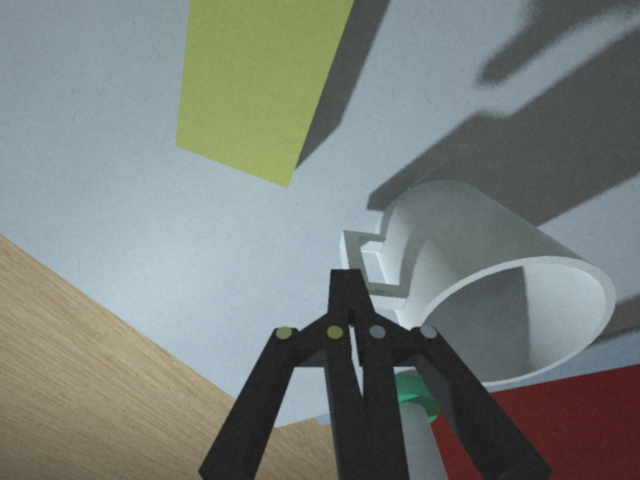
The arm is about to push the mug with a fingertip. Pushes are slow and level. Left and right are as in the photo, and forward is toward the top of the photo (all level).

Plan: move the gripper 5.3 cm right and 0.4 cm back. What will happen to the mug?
It slides, and turns clockwise by about 15° (seen from above).
